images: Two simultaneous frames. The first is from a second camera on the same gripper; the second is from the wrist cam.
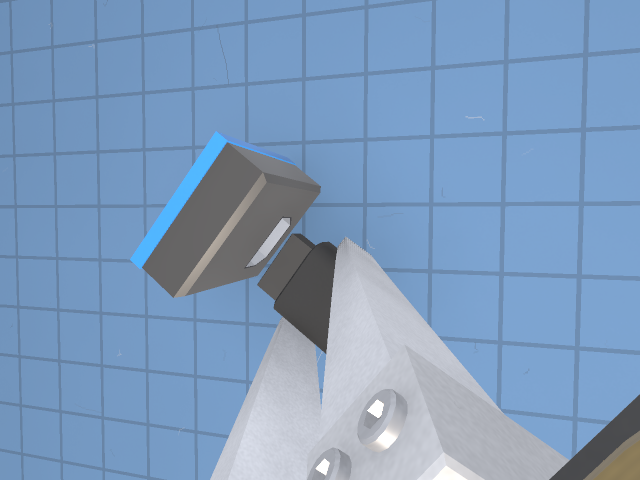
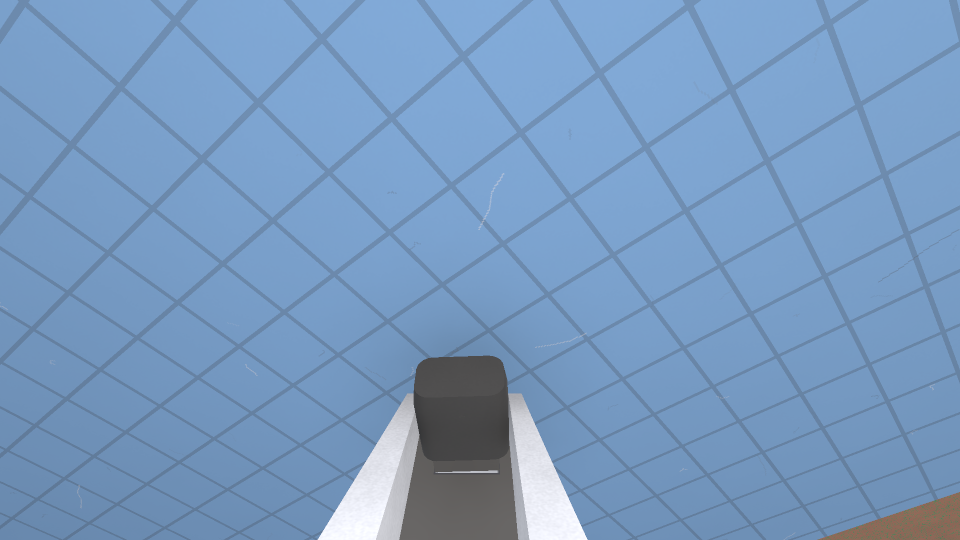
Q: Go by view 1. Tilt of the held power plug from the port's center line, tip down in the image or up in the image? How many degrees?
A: down, 2°
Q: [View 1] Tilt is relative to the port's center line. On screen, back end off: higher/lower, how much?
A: Higher, 2°
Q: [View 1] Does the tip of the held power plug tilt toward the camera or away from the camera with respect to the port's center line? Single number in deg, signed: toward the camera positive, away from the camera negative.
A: -4
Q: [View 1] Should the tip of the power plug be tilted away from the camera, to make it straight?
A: No
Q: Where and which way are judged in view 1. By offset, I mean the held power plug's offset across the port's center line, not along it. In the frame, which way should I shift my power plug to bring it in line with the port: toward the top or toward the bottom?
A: top
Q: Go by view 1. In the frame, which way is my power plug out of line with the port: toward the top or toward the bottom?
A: bottom
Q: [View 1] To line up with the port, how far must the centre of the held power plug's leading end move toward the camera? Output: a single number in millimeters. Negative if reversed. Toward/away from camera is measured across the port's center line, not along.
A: -5
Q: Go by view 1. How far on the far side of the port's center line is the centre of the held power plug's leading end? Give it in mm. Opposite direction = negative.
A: -5
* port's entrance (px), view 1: (270,242)
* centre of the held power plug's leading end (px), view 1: (281,258)
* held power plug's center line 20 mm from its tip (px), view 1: (326,295)
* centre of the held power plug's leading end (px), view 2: (467,454)
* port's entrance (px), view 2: (467,456)
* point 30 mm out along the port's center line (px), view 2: (466,397)
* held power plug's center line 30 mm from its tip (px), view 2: (461,395)
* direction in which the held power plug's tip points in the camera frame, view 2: [0.05, 0.81, 0.58]
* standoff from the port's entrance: 8 mm
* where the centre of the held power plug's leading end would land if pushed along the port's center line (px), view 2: (468,469)
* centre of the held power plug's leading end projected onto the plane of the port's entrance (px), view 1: (264,243)
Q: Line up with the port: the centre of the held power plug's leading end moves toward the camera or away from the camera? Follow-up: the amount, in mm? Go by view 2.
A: away, 5 mm
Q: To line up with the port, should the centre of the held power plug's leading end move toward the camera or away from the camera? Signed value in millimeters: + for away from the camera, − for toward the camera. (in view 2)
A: 5
